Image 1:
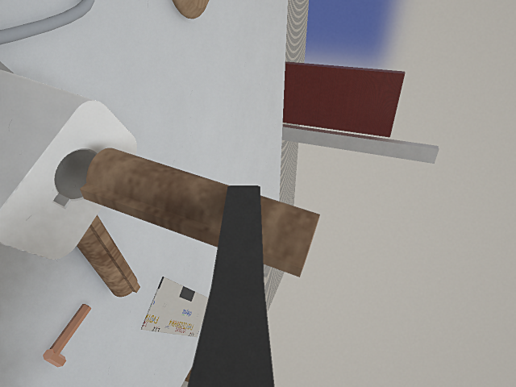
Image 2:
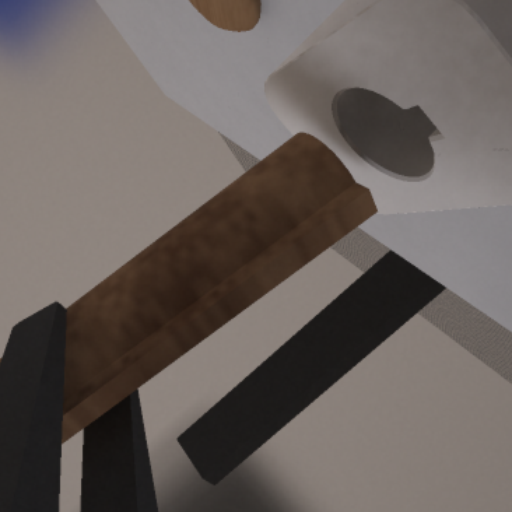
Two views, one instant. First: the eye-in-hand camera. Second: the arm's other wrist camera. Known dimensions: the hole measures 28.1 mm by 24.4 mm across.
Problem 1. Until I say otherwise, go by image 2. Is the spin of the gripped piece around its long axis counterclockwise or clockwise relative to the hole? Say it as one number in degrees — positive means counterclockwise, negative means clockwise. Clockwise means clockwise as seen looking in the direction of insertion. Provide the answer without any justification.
-24
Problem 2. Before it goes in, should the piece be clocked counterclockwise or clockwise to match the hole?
counterclockwise
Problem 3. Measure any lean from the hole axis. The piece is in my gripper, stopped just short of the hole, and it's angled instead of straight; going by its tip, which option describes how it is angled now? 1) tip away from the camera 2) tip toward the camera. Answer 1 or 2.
2
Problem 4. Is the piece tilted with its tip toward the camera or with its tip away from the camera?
It's tilted 3° with its tip toward the camera.
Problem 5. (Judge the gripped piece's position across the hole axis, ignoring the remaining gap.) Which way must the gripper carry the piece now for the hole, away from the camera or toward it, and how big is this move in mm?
Toward the camera, 5.6 mm.
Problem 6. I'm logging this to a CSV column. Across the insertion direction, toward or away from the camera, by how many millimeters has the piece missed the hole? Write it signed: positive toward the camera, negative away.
-5.6
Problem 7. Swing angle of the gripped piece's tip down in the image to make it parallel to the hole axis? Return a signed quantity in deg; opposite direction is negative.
-8
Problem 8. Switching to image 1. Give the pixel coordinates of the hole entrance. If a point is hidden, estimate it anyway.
(80, 175)
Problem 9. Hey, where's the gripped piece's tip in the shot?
(105, 172)
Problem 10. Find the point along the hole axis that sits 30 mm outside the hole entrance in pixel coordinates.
(128, 196)
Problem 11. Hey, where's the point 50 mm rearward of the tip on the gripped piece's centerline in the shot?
(202, 205)
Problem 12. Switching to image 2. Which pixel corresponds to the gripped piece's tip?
(328, 177)
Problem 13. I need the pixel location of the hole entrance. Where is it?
(380, 136)
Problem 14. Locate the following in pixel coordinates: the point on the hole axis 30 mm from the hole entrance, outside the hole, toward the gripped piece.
(278, 237)
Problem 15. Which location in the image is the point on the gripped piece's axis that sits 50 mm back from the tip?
(144, 314)
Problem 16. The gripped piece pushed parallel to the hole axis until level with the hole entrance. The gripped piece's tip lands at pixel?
(365, 140)
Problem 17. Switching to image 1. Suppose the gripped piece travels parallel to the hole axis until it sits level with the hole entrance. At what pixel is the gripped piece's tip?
(88, 165)
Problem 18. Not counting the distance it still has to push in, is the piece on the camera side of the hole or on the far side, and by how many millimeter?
On the far side, 1.2 mm.
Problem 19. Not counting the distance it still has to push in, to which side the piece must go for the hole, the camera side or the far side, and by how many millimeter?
To the camera side, 1.2 mm.
